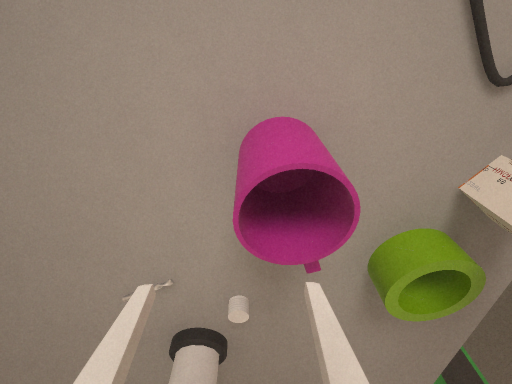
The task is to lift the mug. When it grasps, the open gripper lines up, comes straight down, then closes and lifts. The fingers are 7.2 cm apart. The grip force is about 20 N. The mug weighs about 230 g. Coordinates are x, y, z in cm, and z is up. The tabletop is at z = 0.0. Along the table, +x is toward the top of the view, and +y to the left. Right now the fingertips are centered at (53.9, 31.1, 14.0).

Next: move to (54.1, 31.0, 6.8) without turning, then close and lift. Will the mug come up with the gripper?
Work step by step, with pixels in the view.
Open fingertips: (187, 202) and (287, 202)
Their height above the table: 6.8 cm
Way in: clear.
The fingers overlap it by 2.7 cm from their tips.
Width at the pads: 0.3 cm
Once gripped, the pads press on it head-on.
Weight: about 230 g
Center of mass: (287, 185), 3.9 cm horizontally from the middle of where it's gripped
The pads can hold that.
Answer: Yes
